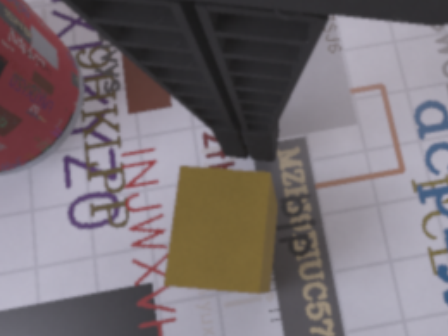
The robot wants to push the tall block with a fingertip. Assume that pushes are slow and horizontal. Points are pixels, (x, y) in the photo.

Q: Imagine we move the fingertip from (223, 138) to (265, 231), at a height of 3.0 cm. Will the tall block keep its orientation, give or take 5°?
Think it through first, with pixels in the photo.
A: In the photo, it goes mostly down.
The center of mass is at (231, 238).
The push's line passes right of the center of mass.
Pushing down, right of the center of mass, turns it clockwise.
Answer: No.
